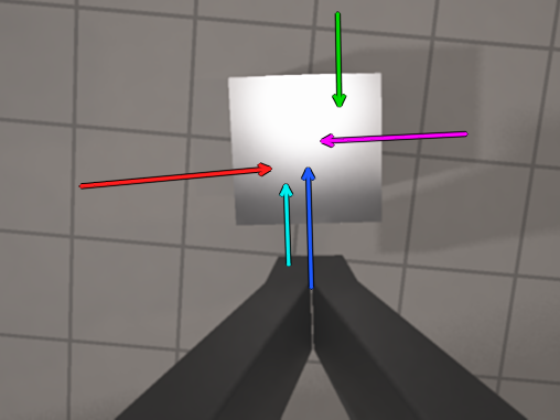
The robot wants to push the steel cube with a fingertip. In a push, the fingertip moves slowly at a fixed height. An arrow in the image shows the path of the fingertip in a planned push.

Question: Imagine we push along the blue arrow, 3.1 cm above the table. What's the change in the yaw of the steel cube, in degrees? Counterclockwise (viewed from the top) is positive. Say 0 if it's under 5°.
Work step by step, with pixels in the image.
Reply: The push goes from (311, 287) to (308, 169).
In the image, it goes mostly up.
The center of mass is at (306, 143). Projected to the push's height, it's at (306, 148).
The push's line passes through the center of mass.
Pushing up, through the center of mass, slides it with almost no turn.
Answer: 0
